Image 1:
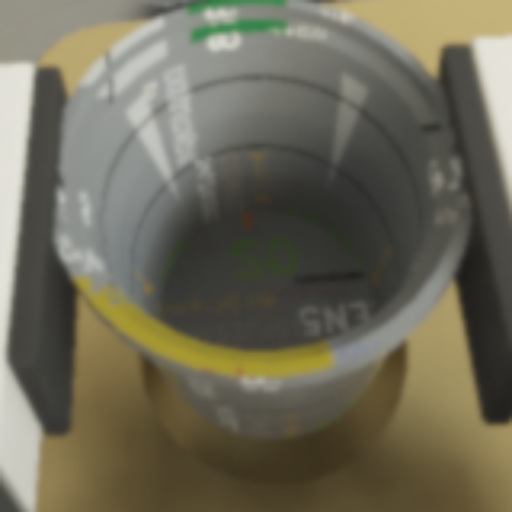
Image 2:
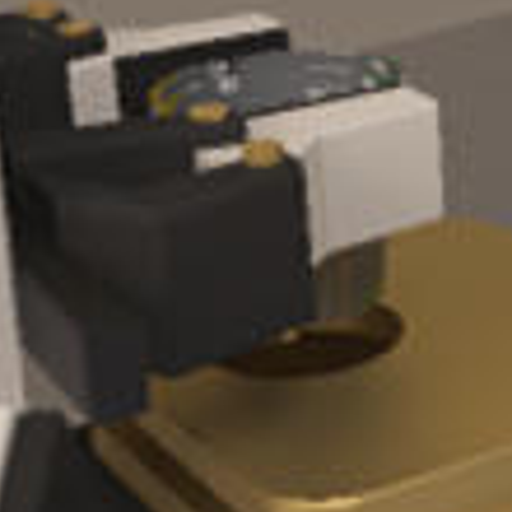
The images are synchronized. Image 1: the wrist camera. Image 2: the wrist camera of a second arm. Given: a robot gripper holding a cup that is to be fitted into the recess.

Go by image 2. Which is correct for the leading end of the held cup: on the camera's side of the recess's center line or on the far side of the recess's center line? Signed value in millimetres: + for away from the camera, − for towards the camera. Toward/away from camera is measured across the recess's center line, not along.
0.3
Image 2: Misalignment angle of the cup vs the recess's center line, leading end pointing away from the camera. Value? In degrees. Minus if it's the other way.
0
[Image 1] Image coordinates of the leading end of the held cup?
x=266, y=314
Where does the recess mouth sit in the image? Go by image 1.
x=270, y=337
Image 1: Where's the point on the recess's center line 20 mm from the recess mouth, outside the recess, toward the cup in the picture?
x=264, y=246
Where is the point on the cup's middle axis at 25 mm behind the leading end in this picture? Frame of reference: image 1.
x=256, y=185
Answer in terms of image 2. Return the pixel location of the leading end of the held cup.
x=298, y=294
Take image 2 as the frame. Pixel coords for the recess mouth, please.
x=302, y=334
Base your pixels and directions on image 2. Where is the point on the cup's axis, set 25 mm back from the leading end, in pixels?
x=283, y=113
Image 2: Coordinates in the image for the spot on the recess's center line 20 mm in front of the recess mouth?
x=291, y=192
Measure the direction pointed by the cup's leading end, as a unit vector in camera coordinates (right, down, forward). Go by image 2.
[0.04, 0.95, 0.30]
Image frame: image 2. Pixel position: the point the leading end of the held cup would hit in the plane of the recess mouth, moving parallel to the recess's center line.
x=301, y=333
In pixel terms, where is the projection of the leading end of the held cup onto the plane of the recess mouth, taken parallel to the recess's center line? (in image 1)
x=267, y=338
